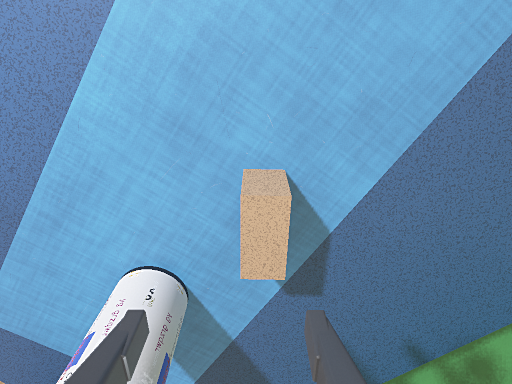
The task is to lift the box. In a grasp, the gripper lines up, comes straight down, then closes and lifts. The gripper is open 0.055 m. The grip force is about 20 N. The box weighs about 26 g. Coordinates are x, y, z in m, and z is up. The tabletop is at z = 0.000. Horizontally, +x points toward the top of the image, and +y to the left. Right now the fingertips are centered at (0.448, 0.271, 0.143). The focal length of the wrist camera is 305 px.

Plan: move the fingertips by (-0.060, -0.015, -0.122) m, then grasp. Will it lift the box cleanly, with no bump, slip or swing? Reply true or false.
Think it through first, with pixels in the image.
Open fingertips: (227, 255) and (295, 256)
Their height above the table: 0.021 m
Way in: clear.
The fingers overlap it by 0.028 m from their tips.
Width at the pads: 0.031 m
Once gripped, the pads press on it head-on.
Weight: about 26 g
Center of mass: (263, 222), 0.032 m horizontally from the middle of where it's gripped
The pads can hold that.
Answer: true
